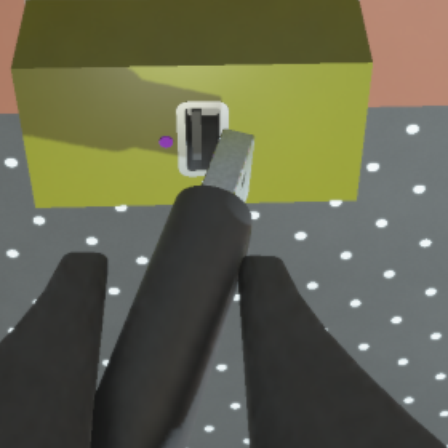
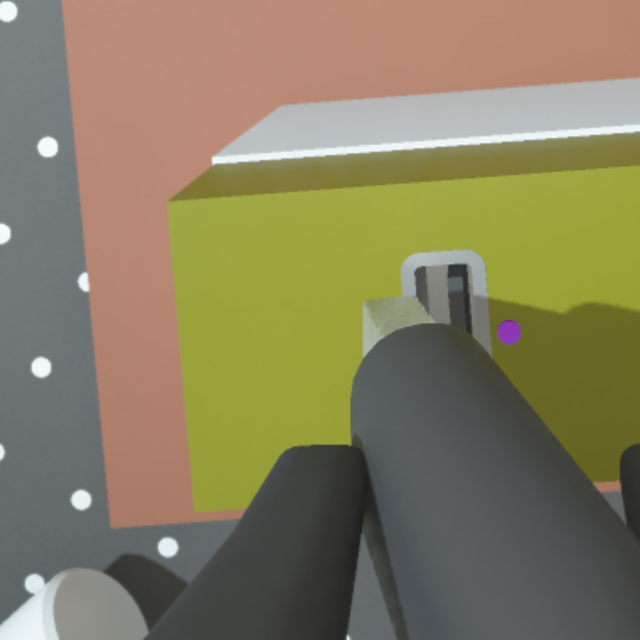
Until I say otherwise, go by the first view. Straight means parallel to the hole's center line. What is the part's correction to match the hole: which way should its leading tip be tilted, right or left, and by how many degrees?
Left, 16.4 degrees

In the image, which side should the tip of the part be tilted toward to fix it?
Left

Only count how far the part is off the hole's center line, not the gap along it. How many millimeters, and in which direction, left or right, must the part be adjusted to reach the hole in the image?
5 mm, left

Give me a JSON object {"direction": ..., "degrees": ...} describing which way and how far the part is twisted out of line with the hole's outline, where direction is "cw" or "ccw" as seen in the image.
{"direction": "cw", "degrees": 4.0}

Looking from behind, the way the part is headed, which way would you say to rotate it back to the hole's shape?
Counterclockwise.

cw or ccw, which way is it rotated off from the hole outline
cw
